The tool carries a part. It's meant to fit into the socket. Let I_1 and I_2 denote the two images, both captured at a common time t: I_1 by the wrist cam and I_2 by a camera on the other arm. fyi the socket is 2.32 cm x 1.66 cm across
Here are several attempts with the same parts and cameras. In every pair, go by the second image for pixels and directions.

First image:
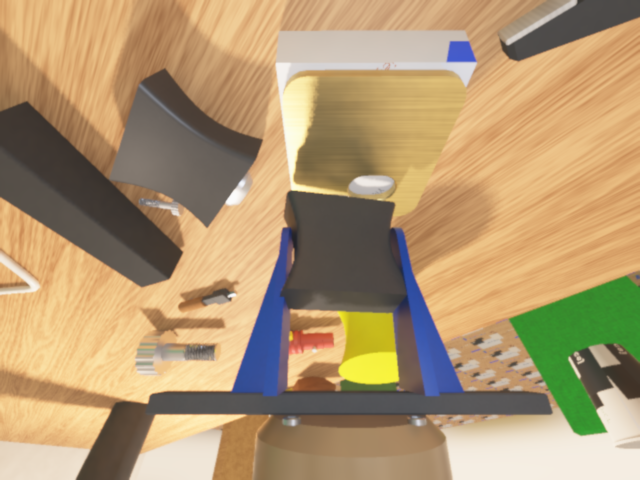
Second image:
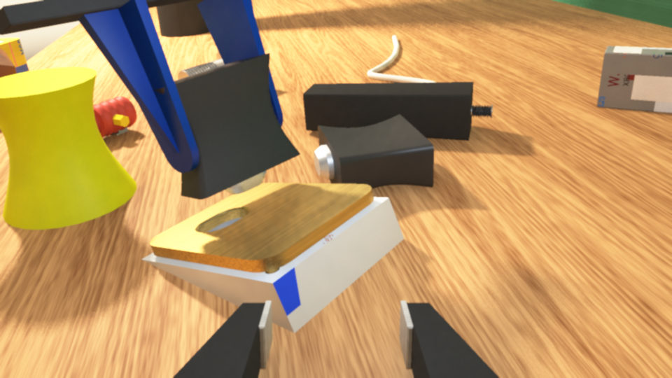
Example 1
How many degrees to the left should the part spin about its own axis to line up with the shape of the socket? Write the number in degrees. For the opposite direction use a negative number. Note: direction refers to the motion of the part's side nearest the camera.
-11
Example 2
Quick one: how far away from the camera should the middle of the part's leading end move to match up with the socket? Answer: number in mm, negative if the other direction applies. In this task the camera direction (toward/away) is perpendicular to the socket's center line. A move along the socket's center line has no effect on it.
-11.2
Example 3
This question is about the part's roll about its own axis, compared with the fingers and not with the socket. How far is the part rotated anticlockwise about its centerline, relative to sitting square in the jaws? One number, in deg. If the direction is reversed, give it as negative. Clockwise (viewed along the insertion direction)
-11
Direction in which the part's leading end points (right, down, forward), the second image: [0.26, 0.92, 0.30]

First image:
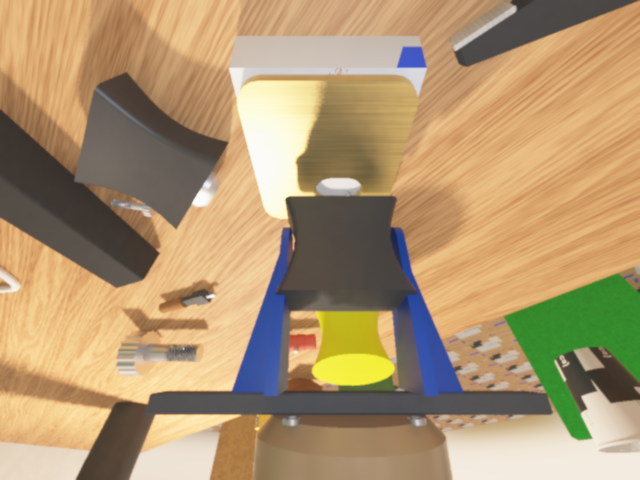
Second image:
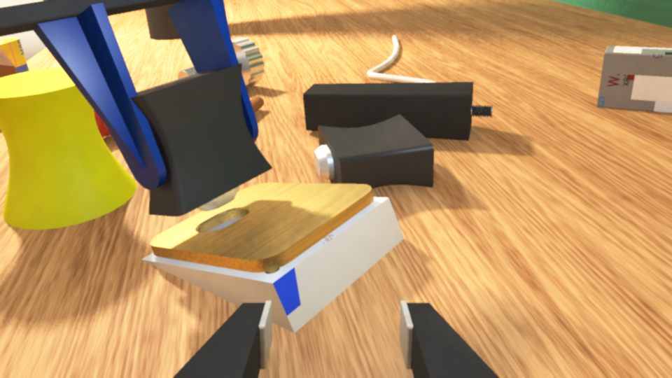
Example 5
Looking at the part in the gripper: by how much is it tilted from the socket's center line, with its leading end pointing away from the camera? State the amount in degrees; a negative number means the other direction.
0
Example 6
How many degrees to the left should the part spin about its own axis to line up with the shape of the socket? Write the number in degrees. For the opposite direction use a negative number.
0
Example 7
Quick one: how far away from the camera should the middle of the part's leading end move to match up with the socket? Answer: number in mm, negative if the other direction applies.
0.0
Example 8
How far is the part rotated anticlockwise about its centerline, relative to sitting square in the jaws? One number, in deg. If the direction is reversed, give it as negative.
0
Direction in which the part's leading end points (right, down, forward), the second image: [0.24, 0.92, 0.30]

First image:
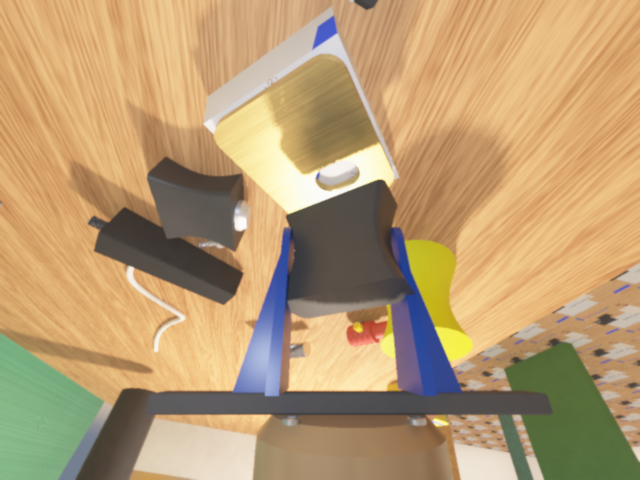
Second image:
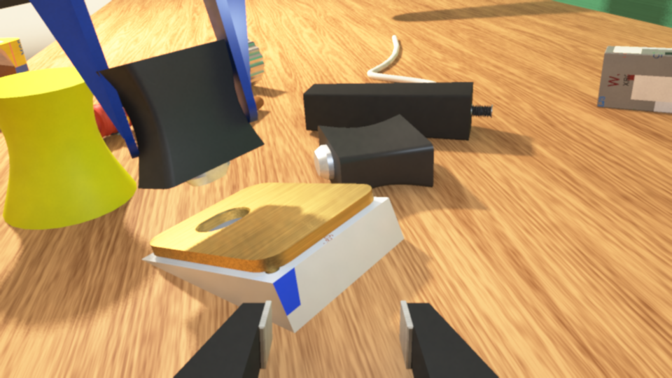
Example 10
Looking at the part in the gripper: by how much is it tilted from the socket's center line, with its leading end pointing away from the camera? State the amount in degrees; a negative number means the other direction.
0
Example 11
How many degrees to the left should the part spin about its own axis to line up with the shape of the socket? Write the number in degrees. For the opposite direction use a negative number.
0
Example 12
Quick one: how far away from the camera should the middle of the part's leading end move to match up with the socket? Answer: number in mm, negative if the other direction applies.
0.3
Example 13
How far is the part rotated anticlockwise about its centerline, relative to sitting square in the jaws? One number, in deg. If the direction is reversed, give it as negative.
30
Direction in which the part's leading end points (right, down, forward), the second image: [0.23, 0.92, 0.30]

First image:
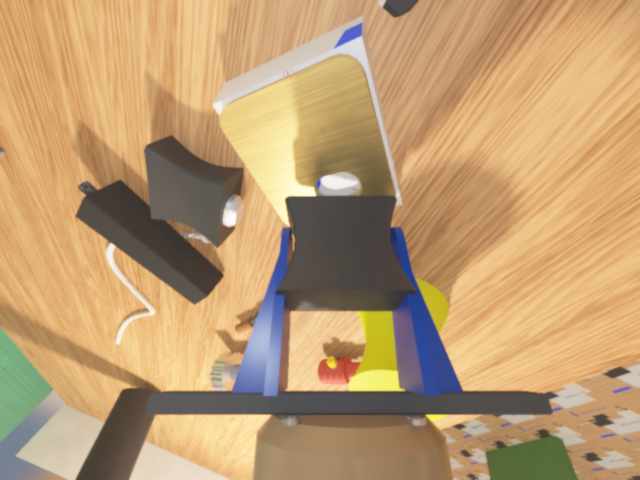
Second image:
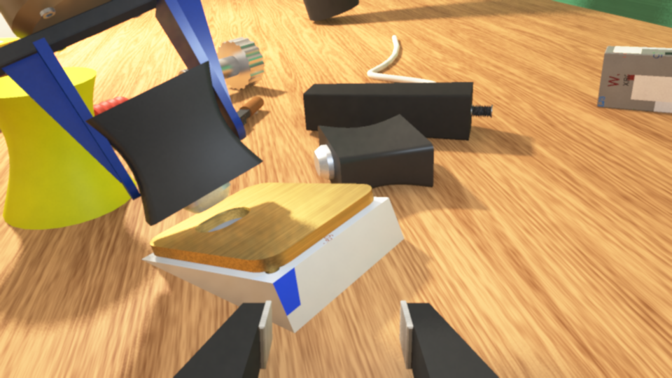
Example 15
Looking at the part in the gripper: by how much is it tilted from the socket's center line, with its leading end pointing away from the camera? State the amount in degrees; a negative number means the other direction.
-5
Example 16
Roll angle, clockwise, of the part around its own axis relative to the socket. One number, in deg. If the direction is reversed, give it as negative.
24
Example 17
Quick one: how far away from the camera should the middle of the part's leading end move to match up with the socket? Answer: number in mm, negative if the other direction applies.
-1.9
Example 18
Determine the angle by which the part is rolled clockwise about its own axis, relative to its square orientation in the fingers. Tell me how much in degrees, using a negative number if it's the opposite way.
0
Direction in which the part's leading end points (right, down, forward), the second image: [0.44, 0.86, 0.25]

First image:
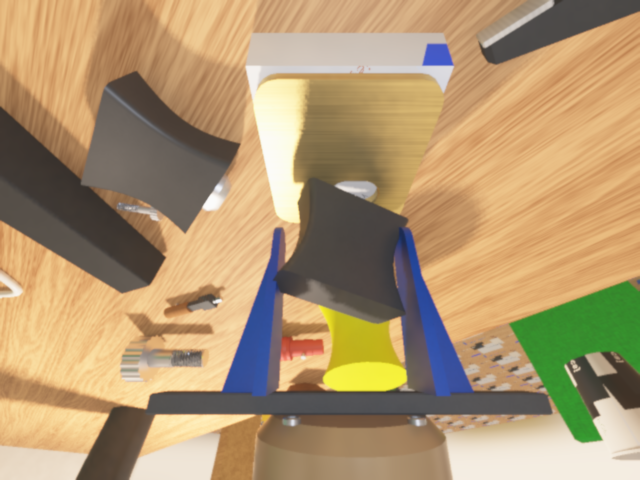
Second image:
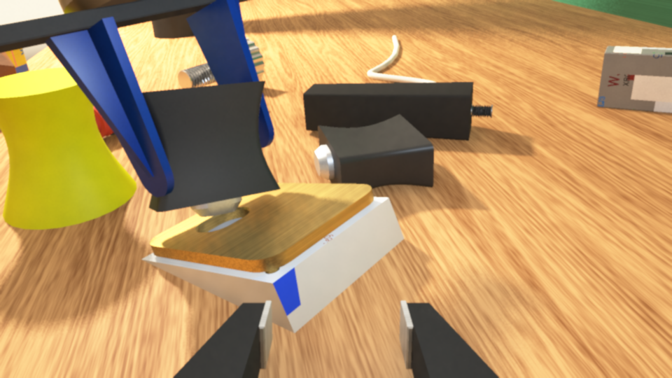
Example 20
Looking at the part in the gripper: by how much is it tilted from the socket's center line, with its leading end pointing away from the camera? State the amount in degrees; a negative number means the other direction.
-8
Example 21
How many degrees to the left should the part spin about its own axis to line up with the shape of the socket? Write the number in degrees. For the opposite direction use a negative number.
-21
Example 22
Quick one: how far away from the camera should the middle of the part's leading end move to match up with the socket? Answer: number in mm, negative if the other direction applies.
-1.9
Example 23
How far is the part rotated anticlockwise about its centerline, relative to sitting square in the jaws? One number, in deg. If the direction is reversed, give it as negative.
-21
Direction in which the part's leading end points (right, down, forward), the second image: [0.12, 0.98, 0.14]
